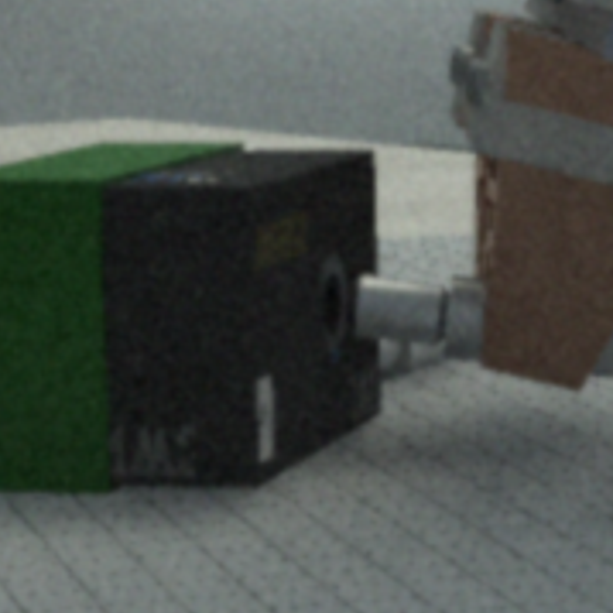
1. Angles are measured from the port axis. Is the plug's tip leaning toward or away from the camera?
It's leaning toward the camera.
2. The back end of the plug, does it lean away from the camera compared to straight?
Yes
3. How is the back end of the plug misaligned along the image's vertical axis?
Tilted down
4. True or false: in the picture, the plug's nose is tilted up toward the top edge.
True
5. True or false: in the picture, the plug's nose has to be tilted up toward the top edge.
False
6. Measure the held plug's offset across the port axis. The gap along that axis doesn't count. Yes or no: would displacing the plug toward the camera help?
Yes
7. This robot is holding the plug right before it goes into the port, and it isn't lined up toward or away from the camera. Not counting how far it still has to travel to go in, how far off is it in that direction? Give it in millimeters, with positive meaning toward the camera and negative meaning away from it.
-3.6 mm
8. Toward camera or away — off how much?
3.6 mm away from the camera.
